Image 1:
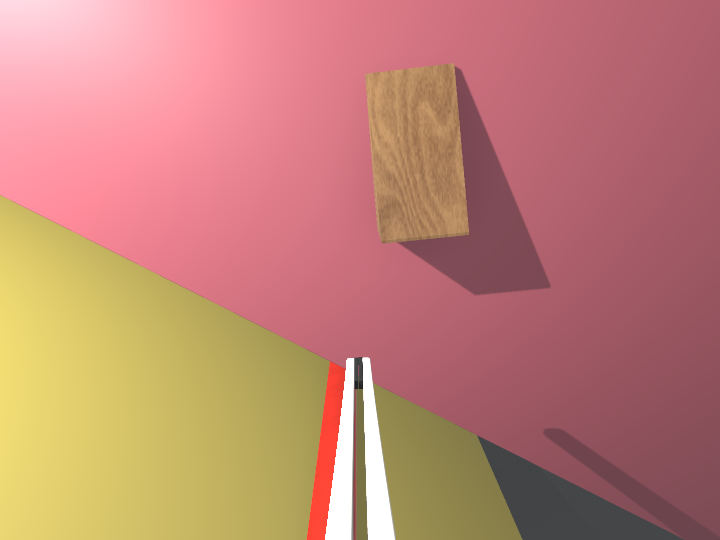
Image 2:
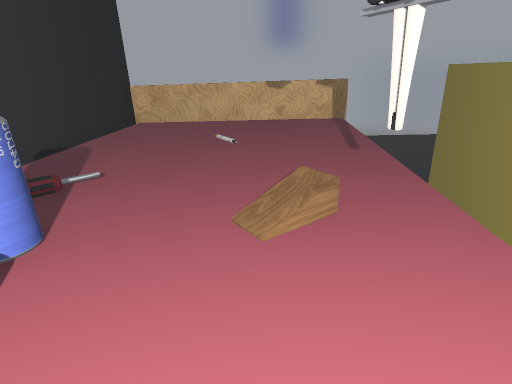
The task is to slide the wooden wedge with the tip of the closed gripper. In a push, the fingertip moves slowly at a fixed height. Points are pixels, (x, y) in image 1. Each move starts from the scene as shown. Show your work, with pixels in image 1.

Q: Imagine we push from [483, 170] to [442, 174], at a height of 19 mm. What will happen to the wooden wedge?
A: Center of mass: [415, 178]
Looking along the push, its line passes 1 mm right of the center of mass.
That leaves almost no lever to turn it.
Answer: It slides along with almost no turn.

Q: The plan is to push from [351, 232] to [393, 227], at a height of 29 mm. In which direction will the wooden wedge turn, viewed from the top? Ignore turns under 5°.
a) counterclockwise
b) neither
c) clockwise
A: Center of mass: [415, 178]
Looking along the push, its line passes 30 mm right of the center of mass.
Pushing on the right turns it counterclockwise.
Answer: a

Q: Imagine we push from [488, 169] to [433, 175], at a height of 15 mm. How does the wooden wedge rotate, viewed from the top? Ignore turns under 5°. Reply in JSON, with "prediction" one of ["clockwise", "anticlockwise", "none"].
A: Center of mass: [415, 178]
Looking along the push, its line passes 1 mm right of the center of mass.
That leaves almost no lever to turn it.
Answer: {"prediction": "none"}

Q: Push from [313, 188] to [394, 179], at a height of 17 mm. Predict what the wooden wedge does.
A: Center of mass: [415, 178]
Looking along the push, its line passes 1 mm left of the center of mass.
That leaves almost no lever to turn it.
Answer: It slides along with almost no turn.
